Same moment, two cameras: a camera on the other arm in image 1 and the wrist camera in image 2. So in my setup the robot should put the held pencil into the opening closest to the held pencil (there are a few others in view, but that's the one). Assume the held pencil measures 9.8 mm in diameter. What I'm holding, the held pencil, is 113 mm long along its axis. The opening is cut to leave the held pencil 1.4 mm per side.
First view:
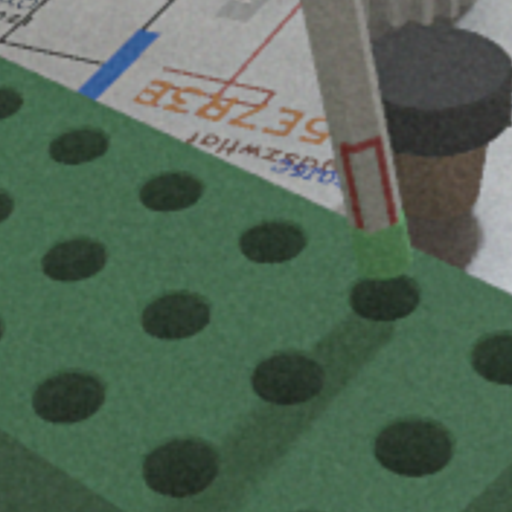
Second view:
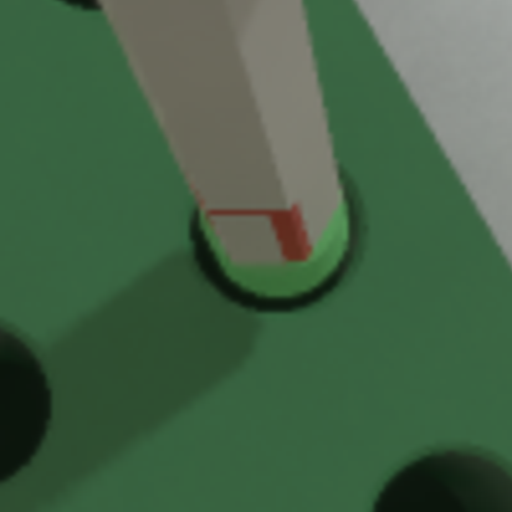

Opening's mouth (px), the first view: (384, 295)
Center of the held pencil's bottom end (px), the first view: (385, 266)
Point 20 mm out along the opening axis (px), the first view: (380, 206)
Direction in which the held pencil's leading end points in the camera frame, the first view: [0.22, 0.82, 0.53]
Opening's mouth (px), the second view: (274, 228)
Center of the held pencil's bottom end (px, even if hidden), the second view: (279, 231)
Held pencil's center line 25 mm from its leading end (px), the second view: (254, 156)
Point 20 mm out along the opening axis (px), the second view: (289, 190)
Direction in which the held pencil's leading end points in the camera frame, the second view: [0.09, 0.16, 0.98]
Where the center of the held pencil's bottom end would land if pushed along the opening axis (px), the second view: (274, 244)
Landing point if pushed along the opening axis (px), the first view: (386, 299)
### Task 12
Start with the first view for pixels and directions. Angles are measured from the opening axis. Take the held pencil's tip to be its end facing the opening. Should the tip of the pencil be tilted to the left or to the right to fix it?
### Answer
The tip should be tilted to the left.
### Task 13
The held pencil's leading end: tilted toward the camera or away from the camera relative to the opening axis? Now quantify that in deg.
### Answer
Toward, 1°
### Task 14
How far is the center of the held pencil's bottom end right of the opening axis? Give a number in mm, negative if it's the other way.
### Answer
0
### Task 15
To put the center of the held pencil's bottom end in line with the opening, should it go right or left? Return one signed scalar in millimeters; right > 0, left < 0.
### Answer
0
